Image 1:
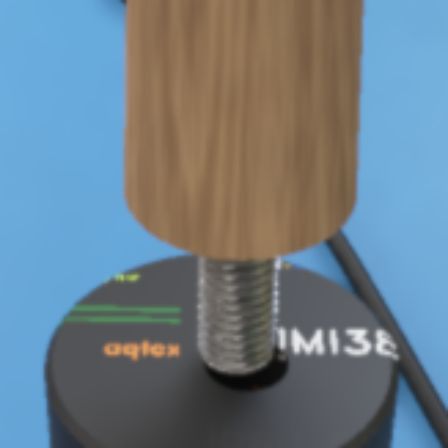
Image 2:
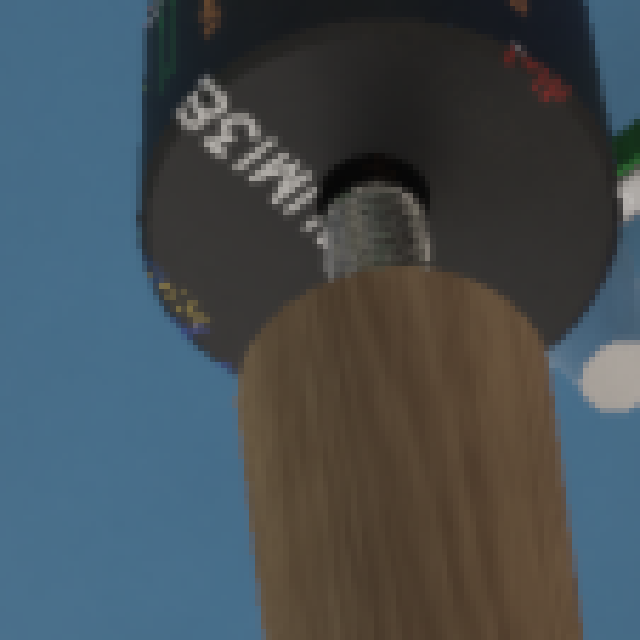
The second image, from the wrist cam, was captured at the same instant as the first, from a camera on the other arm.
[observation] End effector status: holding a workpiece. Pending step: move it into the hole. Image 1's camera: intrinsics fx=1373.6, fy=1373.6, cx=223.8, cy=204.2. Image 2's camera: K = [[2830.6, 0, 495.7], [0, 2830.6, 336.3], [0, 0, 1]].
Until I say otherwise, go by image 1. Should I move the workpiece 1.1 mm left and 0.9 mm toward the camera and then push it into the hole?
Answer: Not yet. That move goes the wrong way. Tilt the workpiece's rear end 2 degrees away from the camera, pivoting on its tip. Move the workpiece 1.1 mm right and 0.9 mm toward the camera. Then push it straight in.
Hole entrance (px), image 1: [246, 362]
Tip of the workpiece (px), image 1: [236, 349]
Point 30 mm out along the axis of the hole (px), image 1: [254, 113]
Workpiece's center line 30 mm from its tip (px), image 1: [242, 105]
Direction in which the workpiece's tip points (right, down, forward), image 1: [-0.01, 0.80, 0.60]
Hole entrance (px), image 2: [373, 201]
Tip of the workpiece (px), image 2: [374, 224]
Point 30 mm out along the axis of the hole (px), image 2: [390, 462]
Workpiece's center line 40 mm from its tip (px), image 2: [416, 579]
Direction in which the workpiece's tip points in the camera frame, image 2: [-0.10, -0.60, 0.79]
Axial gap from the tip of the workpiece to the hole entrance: 1.0 mm
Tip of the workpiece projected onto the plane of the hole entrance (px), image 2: [373, 216]
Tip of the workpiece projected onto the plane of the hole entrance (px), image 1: [236, 356]
